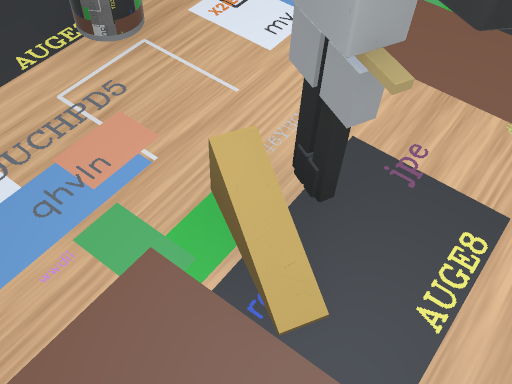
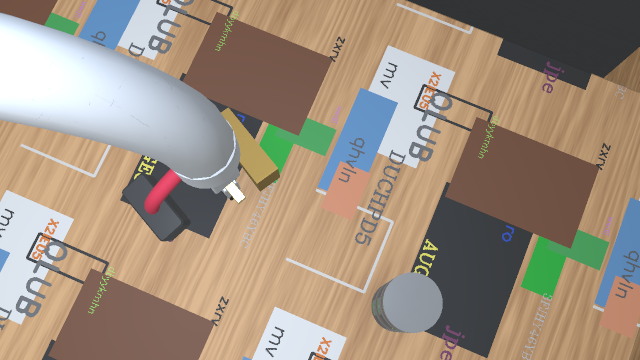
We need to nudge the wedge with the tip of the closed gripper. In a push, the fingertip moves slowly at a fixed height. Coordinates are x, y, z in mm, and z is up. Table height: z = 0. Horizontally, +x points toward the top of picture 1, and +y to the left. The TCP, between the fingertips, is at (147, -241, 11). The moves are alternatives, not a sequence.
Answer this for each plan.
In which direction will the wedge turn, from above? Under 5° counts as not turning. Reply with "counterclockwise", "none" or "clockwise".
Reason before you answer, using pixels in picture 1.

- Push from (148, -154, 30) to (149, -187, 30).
Center of mass: (255, 212)
Path: (160, 154) to (219, 155)
Looking along the push, its line passes 28 mm left of the center of mass.
Pushing on the left turns it clockwise.
Answer: clockwise

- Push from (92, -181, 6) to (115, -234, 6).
Center of mass: (255, 212)
Path: (205, 266) to (304, 232)
Looking along the push, its line passes 17 mm right of the center of mass.
Pushing on the right turns it counterclockwise.
Answer: counterclockwise

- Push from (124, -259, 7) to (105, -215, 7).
Center of mass: (255, 212)
Path: (347, 218) to (270, 244)
Looking along the push, its line passes 18 mm left of the center of mass.
Pushing on the left turns it clockwise.
Answer: clockwise
